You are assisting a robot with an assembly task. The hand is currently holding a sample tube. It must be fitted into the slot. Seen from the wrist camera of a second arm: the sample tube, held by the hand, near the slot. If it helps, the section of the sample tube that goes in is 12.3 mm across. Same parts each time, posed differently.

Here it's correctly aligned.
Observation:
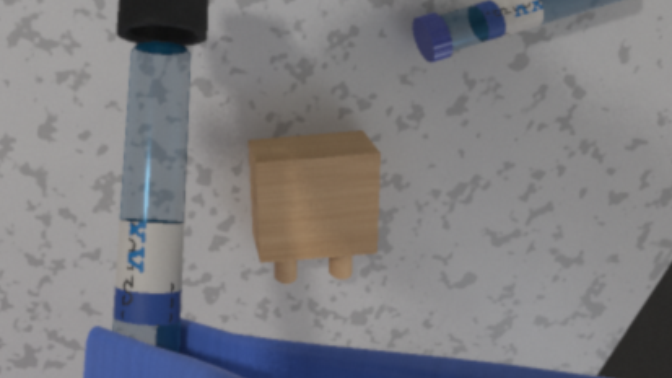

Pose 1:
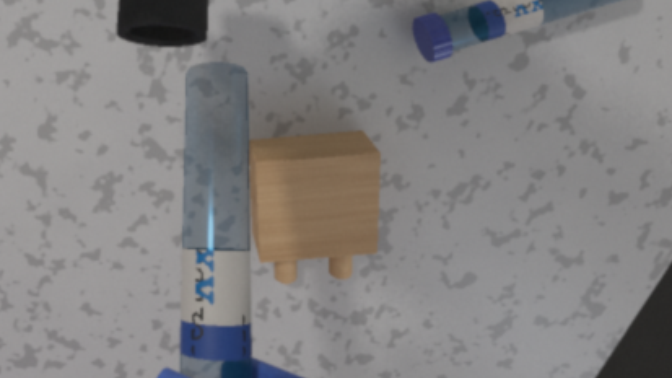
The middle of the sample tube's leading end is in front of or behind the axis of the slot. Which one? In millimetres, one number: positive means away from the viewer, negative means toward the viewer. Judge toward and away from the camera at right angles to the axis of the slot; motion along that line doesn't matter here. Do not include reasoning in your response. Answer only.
-1.3

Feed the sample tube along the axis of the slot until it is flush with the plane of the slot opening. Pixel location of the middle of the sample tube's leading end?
[217, 36]

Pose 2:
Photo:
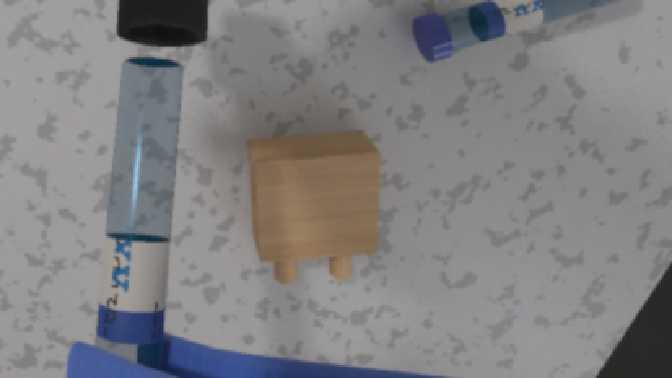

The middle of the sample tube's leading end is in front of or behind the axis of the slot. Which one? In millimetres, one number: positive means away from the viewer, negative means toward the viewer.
-0.9

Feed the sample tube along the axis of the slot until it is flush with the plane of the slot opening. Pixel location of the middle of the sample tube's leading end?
[154, 34]

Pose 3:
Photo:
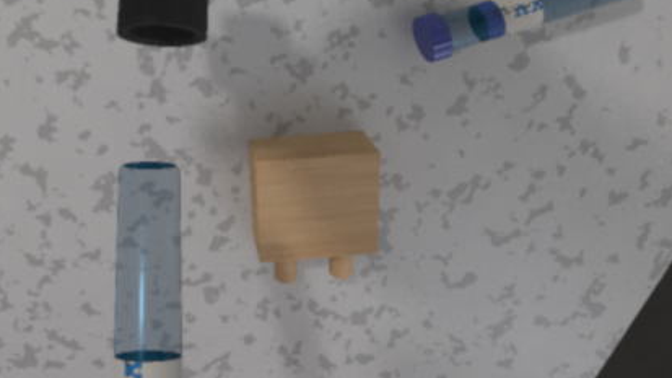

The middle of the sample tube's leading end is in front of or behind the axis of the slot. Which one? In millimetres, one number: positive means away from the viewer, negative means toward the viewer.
3.0

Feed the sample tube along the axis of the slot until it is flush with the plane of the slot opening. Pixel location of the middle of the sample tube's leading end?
[156, 39]

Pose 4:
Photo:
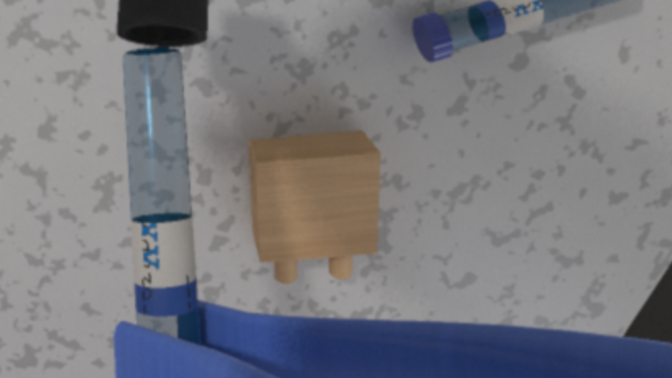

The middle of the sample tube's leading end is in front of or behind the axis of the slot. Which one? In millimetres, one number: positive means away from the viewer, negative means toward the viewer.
2.8

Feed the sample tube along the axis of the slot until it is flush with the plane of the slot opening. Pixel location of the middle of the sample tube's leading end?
[152, 38]

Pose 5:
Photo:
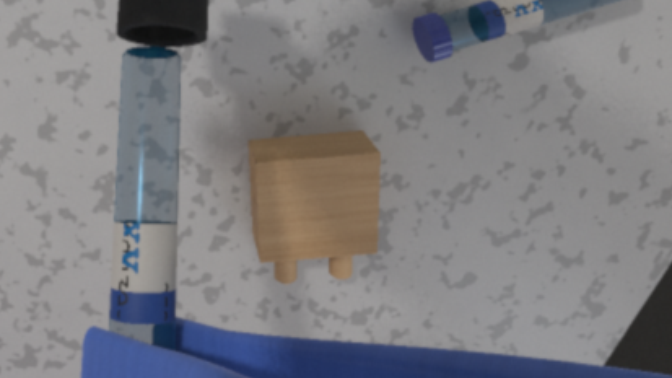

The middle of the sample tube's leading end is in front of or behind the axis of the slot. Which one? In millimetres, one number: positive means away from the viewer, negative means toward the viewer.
2.3

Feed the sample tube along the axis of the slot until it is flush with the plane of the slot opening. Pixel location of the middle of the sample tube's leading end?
[152, 38]
